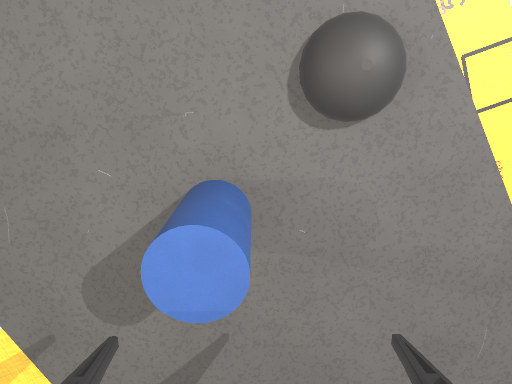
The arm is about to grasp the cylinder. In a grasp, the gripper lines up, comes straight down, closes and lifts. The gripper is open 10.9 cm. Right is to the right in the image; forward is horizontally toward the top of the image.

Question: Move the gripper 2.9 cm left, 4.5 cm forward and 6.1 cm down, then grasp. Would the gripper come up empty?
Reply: Yes.

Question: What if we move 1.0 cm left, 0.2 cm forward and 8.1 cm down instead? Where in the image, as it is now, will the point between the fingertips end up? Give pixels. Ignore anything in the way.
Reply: (238, 249)

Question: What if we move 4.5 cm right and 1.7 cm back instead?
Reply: (364, 374)

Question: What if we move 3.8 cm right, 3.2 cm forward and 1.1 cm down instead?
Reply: (349, 253)

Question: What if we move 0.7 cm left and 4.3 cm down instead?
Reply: (241, 283)
